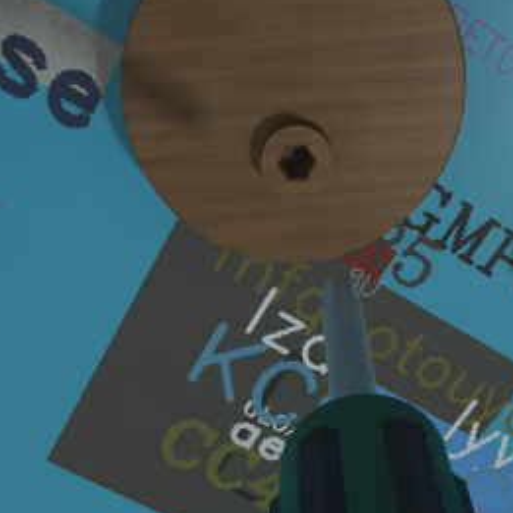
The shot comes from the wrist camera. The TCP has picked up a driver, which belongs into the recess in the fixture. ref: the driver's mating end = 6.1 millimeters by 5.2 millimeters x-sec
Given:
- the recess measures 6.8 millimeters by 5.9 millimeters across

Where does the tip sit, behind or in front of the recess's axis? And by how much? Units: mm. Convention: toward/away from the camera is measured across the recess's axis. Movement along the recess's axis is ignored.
5.5 mm behind

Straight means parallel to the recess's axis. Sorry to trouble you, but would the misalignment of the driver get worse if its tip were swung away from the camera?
Yes

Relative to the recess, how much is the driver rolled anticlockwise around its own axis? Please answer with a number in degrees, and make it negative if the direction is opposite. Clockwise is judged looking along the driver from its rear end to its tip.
-5
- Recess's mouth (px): (296, 163)
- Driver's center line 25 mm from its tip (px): (347, 353)
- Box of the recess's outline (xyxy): [279, 146, 313, 179]
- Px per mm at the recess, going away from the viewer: 5.4
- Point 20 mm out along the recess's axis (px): (298, 200)
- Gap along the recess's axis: 46.4 mm
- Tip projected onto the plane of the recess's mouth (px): (328, 189)
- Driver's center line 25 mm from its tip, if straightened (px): (347, 368)
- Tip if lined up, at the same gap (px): (300, 261)
